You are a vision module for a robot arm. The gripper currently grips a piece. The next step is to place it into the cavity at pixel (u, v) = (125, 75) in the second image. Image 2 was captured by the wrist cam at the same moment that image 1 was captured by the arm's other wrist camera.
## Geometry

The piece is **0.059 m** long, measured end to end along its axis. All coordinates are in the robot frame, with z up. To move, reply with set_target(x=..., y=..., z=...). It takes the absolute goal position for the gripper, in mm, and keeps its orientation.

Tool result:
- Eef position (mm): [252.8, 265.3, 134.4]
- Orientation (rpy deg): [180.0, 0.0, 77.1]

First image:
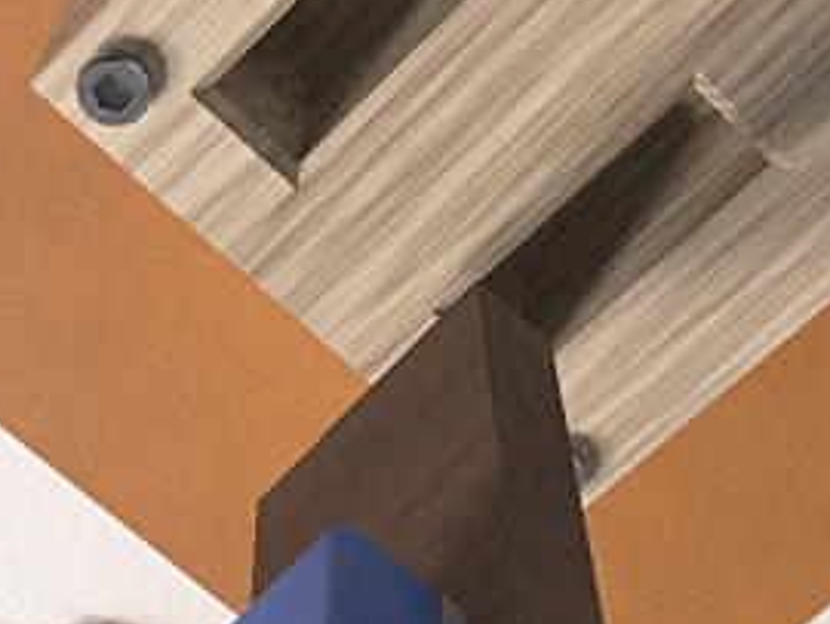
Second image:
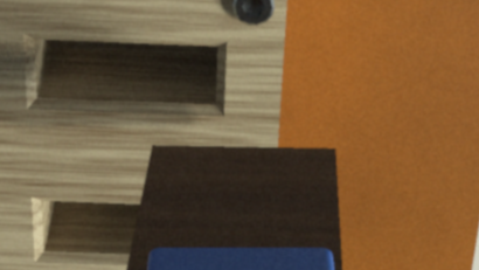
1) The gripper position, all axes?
[252.8, 265.3, 134.4]

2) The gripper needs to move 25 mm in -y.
set_target(x=252.8, y=240.3, z=134.4)
